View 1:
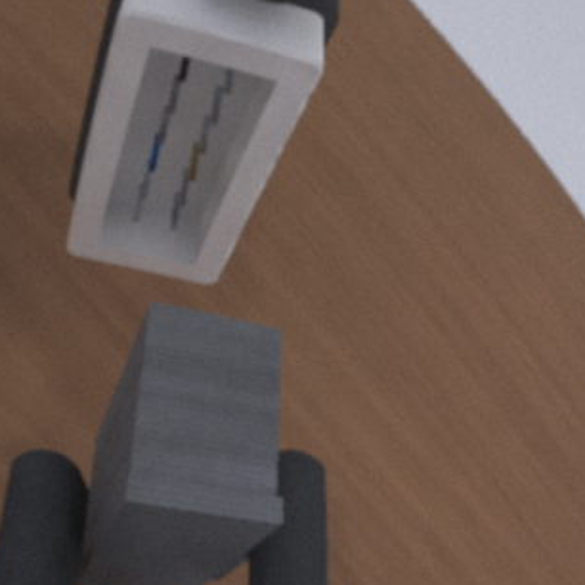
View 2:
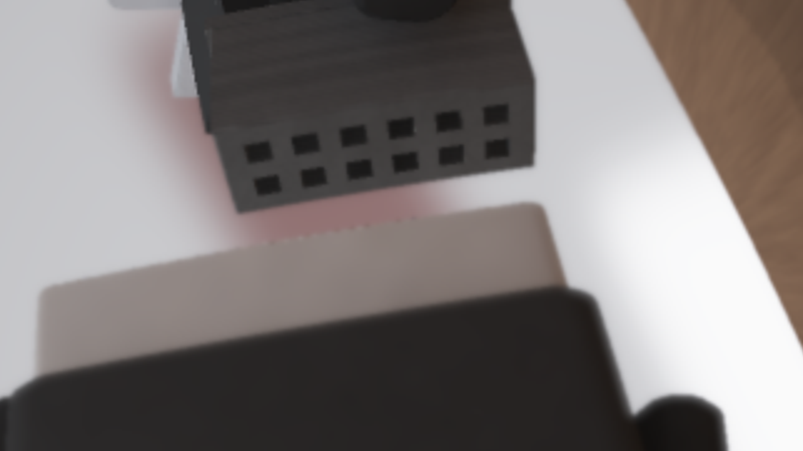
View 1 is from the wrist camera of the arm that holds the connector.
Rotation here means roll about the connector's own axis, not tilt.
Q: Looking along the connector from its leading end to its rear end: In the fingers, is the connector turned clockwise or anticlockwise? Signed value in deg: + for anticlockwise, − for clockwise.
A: 21

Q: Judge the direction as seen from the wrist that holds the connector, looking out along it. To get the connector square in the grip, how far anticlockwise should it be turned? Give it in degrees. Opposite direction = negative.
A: 21

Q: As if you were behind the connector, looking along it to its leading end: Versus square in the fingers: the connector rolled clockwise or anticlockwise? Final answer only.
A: Clockwise

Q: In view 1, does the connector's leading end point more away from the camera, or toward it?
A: Away
